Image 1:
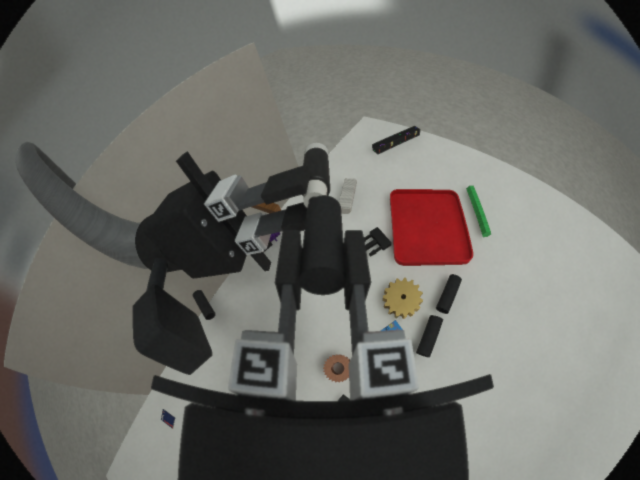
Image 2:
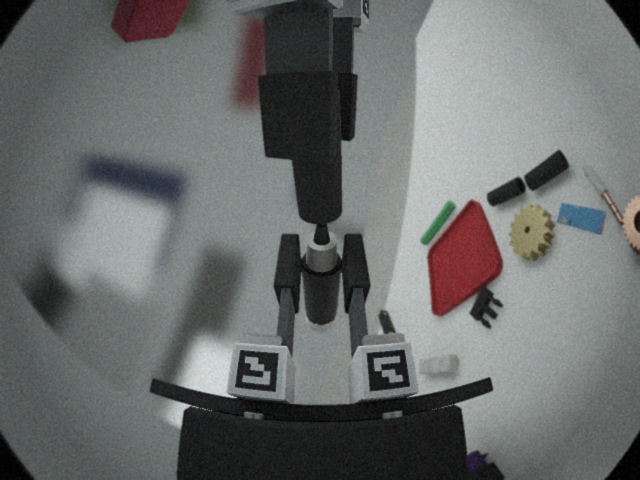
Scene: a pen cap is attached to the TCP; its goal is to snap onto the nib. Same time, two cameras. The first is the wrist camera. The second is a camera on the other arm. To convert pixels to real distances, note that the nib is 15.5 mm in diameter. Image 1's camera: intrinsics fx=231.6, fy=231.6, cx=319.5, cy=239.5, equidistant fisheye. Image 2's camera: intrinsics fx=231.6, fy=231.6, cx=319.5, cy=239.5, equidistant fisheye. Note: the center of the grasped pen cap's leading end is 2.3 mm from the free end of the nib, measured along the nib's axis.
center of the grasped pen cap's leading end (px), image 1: [324, 209]
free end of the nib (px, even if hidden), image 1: [314, 210]
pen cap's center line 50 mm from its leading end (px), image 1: [322, 279]
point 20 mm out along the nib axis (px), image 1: [313, 234]
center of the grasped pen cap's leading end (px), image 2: [320, 211]
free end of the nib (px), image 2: [321, 224]
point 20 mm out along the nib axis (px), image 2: [322, 182]
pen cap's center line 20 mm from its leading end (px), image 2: [317, 170]
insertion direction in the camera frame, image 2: [0.00, 0.76, 0.65]
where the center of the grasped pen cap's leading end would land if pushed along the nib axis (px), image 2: [320, 216]
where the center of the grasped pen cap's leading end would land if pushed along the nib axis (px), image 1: [324, 206]
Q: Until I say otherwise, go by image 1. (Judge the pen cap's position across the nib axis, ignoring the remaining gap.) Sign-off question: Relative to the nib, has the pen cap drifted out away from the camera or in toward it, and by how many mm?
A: In toward the camera, 3 mm
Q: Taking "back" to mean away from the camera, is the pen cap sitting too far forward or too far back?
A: too far forward
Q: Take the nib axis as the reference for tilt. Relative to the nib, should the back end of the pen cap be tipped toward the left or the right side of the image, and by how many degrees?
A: Toward the right side, 2 degrees
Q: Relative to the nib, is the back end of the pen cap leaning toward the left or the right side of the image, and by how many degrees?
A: Toward the left side, 2 degrees
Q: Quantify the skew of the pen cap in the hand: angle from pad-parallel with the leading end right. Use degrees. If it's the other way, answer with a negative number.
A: 2
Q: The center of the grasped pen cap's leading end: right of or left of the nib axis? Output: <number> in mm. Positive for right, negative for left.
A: 6
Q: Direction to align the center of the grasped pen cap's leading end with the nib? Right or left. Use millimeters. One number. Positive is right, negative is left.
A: -6
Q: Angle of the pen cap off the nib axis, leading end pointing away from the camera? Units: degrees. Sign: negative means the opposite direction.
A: 3
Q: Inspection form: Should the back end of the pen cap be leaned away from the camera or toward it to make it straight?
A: The back end should be leaned 3° away from the camera.
